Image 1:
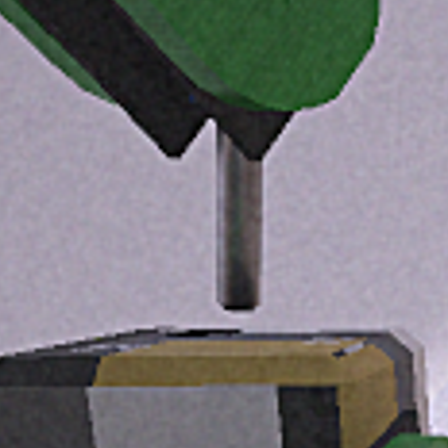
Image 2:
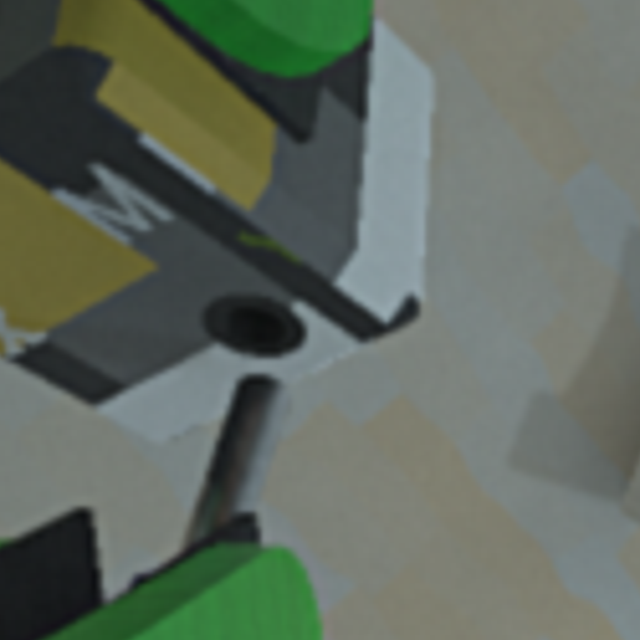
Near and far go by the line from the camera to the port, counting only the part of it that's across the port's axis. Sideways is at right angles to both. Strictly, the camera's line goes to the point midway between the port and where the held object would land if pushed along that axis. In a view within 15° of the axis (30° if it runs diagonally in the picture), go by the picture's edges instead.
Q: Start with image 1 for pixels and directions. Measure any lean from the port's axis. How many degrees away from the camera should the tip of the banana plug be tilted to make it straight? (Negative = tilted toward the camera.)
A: -9°
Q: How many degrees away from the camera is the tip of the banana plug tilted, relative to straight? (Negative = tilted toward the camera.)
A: 9°
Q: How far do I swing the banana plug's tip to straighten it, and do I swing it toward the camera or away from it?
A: 9°, toward the camera
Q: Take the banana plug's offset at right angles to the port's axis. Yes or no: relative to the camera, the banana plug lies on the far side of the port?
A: Yes
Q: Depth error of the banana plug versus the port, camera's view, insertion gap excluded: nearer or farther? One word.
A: farther
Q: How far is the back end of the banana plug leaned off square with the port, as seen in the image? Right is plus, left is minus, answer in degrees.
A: 6°
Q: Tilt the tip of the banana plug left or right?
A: Right
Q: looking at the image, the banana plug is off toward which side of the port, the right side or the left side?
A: the right side
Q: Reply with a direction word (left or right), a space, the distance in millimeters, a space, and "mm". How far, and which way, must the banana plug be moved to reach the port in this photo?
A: left 3.5 mm
